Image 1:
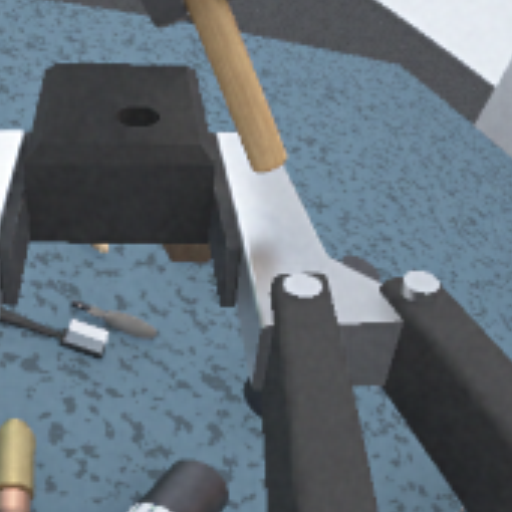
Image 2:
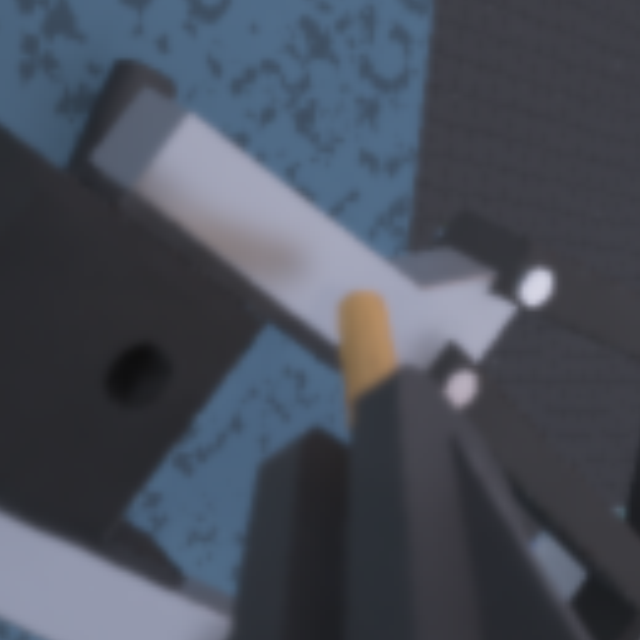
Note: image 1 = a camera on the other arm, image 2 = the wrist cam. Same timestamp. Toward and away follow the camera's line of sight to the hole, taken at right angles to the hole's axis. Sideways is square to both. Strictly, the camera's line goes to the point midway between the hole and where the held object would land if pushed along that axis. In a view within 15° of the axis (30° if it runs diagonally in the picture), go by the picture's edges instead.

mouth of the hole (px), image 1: (137, 116)
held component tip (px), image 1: (270, 167)
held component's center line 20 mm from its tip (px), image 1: (218, 32)
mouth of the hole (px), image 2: (138, 376)
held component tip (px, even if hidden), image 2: (361, 309)
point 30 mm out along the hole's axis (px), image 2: (314, 541)
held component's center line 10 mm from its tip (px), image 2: (368, 359)
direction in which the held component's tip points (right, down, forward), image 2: [-0.09, -0.51, 0.86]
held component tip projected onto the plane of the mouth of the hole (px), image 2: (355, 304)
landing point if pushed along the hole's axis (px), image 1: (270, 174)

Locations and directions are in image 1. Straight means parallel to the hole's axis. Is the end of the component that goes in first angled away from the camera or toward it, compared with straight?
toward

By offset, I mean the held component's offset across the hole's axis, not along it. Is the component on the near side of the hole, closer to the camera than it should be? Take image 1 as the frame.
Yes

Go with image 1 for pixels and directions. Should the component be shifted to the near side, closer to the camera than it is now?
No

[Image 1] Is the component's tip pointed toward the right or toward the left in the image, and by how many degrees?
Toward the right, 25°

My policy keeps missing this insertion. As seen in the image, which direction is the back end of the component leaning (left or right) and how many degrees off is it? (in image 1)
Left, 25 degrees
